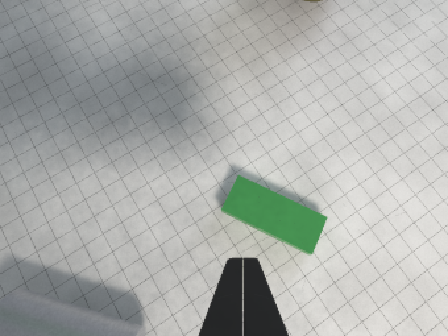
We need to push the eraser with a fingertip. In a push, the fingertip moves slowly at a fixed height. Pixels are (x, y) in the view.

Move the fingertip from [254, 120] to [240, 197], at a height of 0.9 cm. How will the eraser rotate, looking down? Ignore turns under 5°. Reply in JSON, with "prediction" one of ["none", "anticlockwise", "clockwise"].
{"prediction": "anticlockwise"}
